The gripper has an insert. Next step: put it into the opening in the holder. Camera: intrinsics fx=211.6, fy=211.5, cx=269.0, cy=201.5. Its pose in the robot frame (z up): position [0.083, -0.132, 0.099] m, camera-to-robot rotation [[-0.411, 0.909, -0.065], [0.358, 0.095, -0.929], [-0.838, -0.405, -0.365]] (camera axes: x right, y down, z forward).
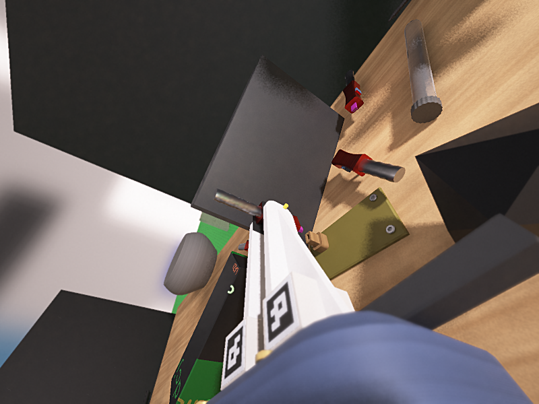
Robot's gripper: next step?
Tilt the insert's back end 4.7° away from the camera, pivoting on its tip. Twist it 9.9° clockwise, as seen from its back end. Shift the insert 2.9 mm down in the image. Then slide it straight in.
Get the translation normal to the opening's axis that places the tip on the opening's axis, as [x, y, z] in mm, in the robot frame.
[2.9, 0.3, 0.0]
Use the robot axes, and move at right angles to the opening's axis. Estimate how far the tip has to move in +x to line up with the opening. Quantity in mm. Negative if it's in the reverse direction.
2.9
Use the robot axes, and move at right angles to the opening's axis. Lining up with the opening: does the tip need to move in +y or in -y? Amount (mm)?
+y, 0.3 mm
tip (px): [301, 229]
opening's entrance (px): [307, 237]
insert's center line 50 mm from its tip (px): [233, 201]
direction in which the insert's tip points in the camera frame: [0.82, 0.37, 0.44]
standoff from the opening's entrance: 6.6 mm
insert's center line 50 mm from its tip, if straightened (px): [233, 198]
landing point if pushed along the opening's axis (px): [309, 233]
